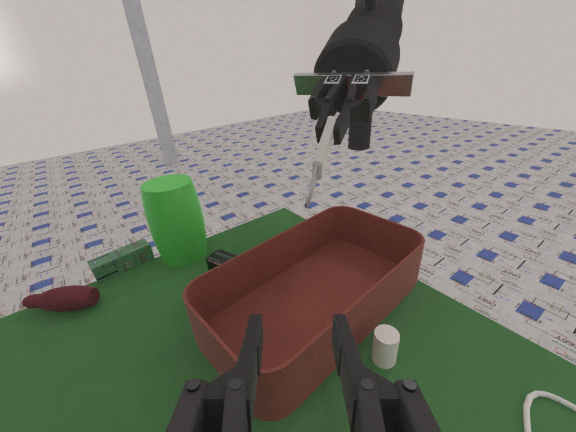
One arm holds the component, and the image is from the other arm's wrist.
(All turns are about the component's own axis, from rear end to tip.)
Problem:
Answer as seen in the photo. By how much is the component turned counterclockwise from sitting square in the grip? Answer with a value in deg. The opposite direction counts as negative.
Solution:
-9
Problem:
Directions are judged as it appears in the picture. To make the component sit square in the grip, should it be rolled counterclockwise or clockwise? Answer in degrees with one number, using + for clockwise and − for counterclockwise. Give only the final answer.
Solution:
-9
